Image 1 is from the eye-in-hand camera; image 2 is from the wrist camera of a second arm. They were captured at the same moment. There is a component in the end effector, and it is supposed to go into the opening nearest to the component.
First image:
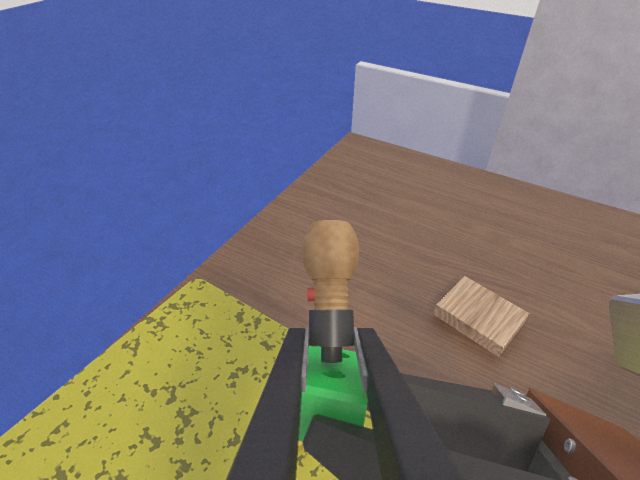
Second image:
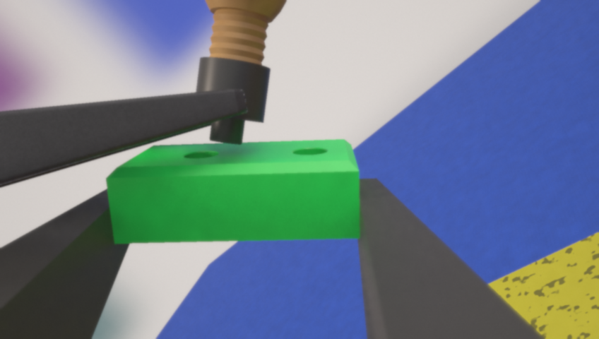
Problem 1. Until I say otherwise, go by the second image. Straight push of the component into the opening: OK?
No. Tilt the component's back end 12° left and 8° closer to the camera, pivoting on its tip. Shift the component 5.6 mm left. Then push it straight in.
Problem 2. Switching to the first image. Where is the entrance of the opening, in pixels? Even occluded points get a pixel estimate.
(333, 373)
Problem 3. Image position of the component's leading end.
(331, 361)
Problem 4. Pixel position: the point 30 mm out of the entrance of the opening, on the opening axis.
(347, 284)
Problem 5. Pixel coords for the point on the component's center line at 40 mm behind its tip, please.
(330, 246)
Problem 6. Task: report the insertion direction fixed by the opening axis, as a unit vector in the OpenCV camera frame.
[-0.15, 0.99, 0.02]
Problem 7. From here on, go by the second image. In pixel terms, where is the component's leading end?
(225, 142)
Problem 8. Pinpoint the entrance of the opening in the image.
(201, 154)
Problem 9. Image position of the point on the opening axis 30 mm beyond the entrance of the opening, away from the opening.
(188, 13)
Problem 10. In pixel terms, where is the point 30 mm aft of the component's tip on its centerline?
(242, 7)
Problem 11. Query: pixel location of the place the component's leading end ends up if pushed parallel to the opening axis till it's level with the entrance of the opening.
(226, 152)
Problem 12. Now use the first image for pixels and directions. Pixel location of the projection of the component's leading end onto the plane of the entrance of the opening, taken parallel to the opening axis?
(330, 368)
